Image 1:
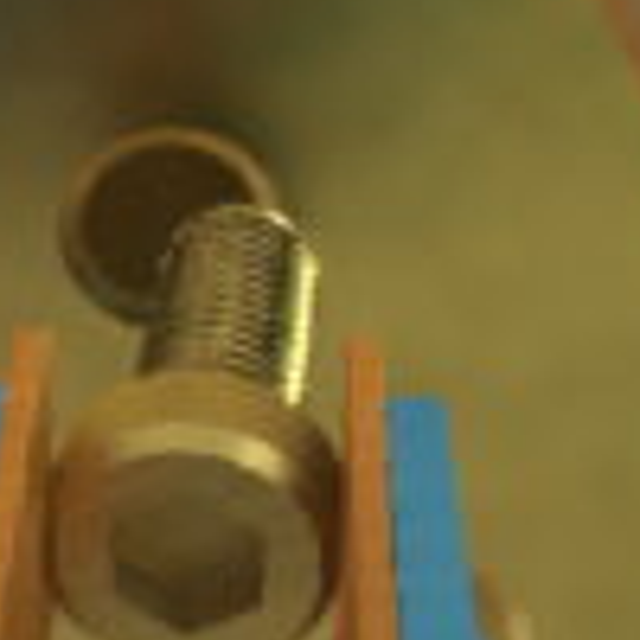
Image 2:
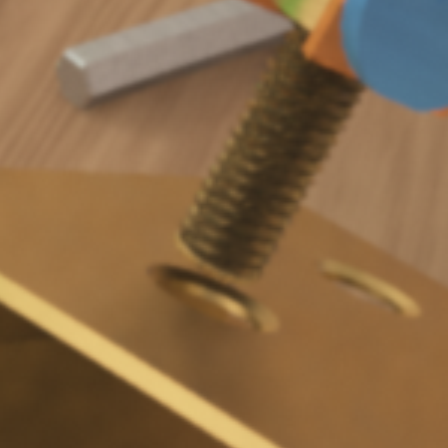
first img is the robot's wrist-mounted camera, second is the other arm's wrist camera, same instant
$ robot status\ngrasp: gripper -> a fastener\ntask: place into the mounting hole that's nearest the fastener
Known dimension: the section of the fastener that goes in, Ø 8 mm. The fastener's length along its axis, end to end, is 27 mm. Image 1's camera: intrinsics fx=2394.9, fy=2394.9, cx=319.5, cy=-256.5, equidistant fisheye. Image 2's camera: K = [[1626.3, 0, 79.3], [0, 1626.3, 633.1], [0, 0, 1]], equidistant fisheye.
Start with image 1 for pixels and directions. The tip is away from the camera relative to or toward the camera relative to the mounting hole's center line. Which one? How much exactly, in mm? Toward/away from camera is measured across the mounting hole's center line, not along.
Away, 1.7 mm
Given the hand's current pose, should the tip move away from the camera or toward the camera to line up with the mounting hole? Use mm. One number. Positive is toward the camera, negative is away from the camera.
1.7
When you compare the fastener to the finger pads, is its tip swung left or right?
Right
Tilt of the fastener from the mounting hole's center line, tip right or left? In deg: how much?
Right, 8 degrees
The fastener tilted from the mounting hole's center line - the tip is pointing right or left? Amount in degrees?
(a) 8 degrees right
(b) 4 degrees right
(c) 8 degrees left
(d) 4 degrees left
a
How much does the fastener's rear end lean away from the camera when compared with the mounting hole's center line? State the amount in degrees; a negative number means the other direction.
-1
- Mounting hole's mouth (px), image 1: (170, 231)
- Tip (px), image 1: (242, 271)
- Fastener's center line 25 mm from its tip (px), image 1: (192, 538)
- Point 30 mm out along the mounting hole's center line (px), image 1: (197, 556)
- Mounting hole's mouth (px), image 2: (213, 296)
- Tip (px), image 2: (215, 259)
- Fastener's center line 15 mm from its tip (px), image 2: (302, 103)
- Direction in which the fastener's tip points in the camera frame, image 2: [-0.41, 0.72, 0.56]
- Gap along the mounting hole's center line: 2.0 mm
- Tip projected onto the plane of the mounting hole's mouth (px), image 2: (206, 281)
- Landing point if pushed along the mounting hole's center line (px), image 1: (239, 254)
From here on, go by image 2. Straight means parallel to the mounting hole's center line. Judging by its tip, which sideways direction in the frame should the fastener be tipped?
Right
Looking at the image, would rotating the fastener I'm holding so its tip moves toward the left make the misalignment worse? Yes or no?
Yes
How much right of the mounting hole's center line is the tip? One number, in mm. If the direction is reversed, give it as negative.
-1.0
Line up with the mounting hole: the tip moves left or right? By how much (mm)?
Right, 1.0 mm
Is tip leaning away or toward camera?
away
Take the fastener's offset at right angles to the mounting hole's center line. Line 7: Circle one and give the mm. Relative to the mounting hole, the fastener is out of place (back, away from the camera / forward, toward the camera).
Back, away from the camera, 3.6 mm
